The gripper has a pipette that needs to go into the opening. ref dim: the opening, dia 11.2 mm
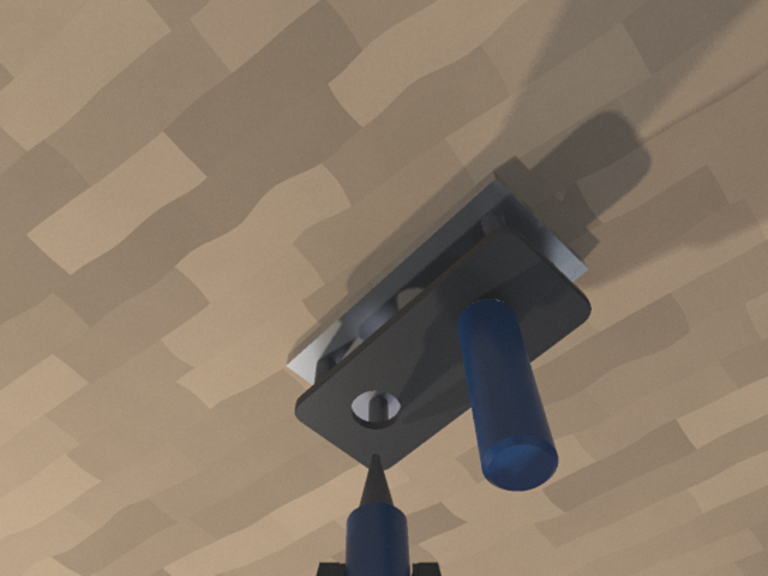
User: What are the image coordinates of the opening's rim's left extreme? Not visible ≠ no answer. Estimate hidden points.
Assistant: (350, 410)
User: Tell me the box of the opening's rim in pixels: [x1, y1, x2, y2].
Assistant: [350, 390, 400, 429]
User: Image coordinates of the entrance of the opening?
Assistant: (375, 410)
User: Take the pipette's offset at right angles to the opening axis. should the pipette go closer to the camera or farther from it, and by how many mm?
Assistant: closer to the camera, 7.5 mm
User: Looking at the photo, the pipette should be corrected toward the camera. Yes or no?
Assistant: Yes
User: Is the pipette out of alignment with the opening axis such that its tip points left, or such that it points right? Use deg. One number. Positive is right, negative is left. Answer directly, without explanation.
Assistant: -1
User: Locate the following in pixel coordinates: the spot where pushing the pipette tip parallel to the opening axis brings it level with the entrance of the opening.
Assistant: (375, 435)
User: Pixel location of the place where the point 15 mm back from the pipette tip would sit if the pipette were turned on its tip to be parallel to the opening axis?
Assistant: (375, 510)
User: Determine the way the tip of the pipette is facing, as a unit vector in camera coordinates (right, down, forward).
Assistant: [-0.02, -0.51, 0.86]
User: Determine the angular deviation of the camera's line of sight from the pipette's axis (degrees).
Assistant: 45
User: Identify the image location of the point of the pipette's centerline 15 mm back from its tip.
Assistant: (376, 510)
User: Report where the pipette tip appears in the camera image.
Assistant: (375, 456)
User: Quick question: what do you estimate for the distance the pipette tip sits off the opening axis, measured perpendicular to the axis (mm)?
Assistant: 7.5
